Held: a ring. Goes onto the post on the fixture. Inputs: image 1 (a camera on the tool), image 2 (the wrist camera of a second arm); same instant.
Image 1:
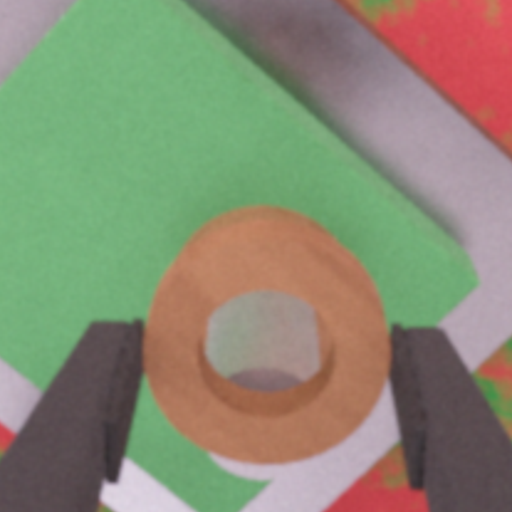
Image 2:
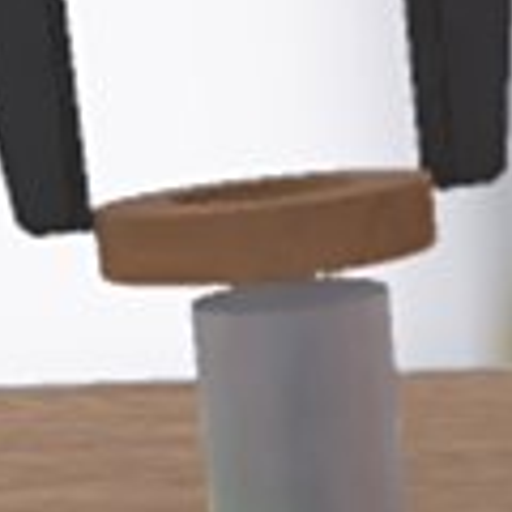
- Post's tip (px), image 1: [262, 424]
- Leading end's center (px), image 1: [266, 331]
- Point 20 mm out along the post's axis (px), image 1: [262, 494]
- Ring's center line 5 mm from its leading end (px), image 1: [266, 345]
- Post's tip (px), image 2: [289, 294]
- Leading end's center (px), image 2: [269, 258]
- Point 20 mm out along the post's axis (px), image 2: [272, 118]
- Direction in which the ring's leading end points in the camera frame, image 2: [0.10, 0.98, 0.15]
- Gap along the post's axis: 1.3 mm
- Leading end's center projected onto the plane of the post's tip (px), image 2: [270, 269]
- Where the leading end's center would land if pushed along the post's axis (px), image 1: [266, 327]
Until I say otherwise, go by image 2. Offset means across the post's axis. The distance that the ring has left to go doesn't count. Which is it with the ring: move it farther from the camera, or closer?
Move it closer to the camera, 19.0 mm.
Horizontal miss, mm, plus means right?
-1.9 mm
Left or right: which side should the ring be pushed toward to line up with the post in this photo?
right
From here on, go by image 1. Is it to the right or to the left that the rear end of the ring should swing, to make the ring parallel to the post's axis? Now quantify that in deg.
Right, 0.7 deg
